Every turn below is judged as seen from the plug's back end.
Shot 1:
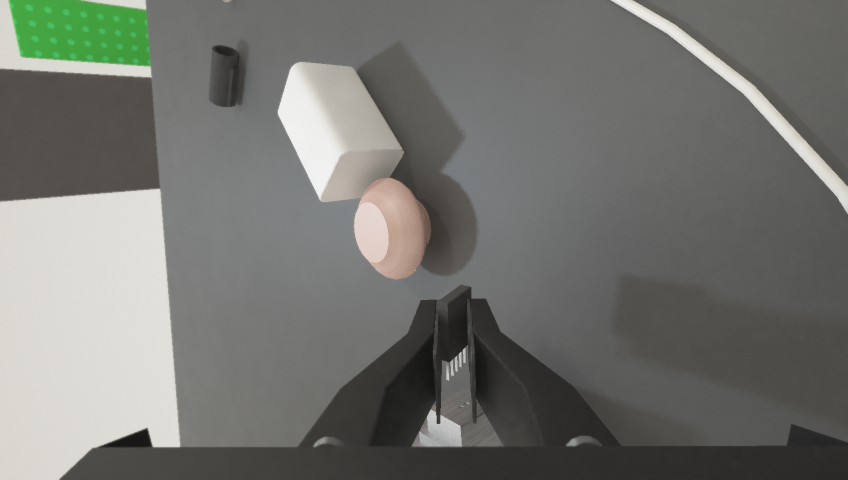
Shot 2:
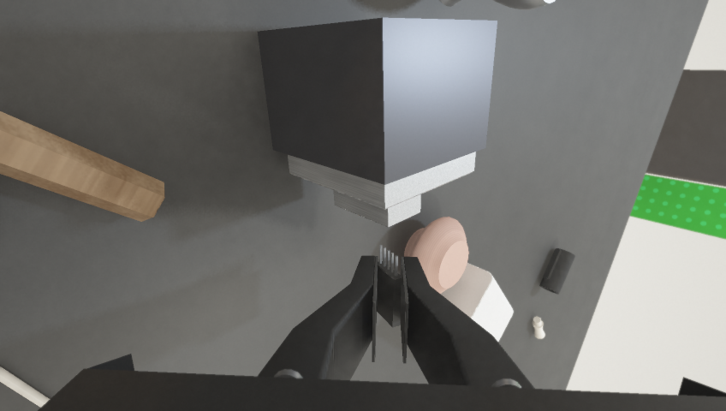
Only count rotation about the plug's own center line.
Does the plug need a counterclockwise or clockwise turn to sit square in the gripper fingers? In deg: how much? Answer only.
Counterclockwise, 30°
